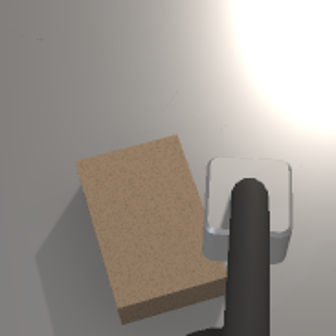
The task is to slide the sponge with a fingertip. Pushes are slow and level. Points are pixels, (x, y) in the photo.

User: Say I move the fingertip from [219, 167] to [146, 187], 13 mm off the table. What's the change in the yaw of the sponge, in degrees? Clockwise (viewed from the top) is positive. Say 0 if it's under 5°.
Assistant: -32
